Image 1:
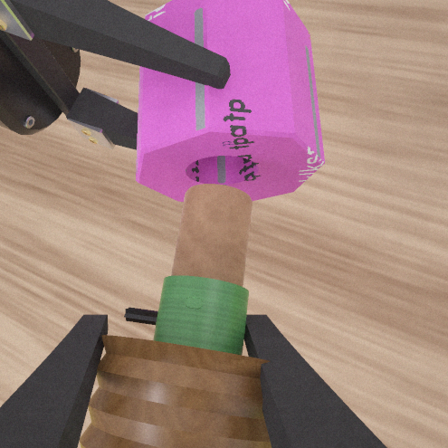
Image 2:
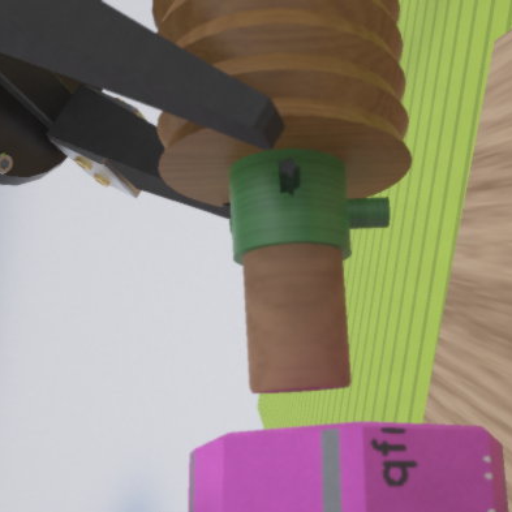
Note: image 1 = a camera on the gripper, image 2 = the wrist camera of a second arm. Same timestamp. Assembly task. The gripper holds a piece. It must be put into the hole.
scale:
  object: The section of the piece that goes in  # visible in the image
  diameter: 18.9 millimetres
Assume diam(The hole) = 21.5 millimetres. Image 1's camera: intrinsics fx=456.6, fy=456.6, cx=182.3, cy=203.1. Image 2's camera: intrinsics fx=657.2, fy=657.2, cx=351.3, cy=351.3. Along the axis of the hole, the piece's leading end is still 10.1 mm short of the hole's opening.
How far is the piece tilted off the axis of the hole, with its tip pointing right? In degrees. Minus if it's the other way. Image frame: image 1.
9
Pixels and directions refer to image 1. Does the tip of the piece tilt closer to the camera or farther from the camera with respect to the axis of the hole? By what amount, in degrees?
Farther, 1°
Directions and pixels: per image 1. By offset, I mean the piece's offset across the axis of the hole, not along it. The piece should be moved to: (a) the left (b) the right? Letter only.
b
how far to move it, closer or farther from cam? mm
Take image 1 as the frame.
farther, 5.5 mm
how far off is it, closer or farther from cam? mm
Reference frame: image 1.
closer, 5.5 mm
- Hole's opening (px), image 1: (221, 171)
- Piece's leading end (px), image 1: (218, 196)
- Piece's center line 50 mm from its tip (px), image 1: (191, 388)
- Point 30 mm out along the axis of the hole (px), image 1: (225, 271)
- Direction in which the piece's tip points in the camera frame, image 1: [0.16, -0.93, 0.34]
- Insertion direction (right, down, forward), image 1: [0.00, -0.94, 0.33]
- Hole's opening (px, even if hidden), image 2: (332, 443)
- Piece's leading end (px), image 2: (301, 389)
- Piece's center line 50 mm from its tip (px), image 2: (285, 130)
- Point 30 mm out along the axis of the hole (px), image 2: (328, 288)
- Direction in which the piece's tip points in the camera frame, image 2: [0.07, 0.99, -0.10]
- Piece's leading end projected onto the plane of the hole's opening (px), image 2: (301, 444)
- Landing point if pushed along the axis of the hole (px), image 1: (217, 163)
